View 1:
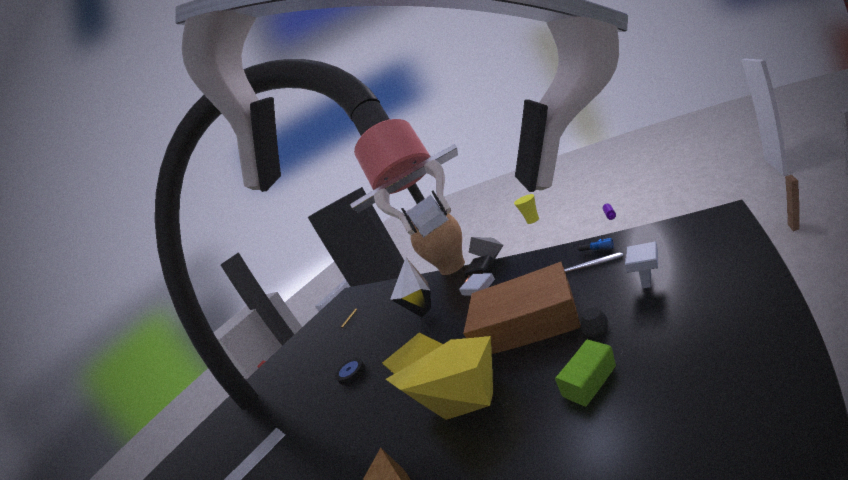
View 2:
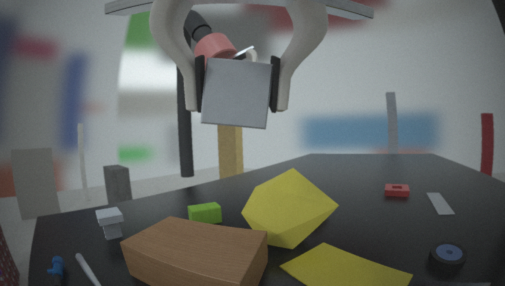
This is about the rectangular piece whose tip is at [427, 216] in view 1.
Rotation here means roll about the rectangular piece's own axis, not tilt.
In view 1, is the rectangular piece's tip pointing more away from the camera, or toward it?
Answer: toward

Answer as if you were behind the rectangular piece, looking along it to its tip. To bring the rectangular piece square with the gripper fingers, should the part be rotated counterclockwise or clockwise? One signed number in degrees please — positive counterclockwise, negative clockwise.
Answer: 6

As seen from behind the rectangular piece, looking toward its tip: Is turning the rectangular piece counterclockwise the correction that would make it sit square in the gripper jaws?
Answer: yes

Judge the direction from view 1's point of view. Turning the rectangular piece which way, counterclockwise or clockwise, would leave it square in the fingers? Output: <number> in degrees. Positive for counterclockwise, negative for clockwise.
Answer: -6

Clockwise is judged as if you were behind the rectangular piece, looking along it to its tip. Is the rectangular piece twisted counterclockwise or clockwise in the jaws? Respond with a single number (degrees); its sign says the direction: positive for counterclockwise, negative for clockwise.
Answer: -6
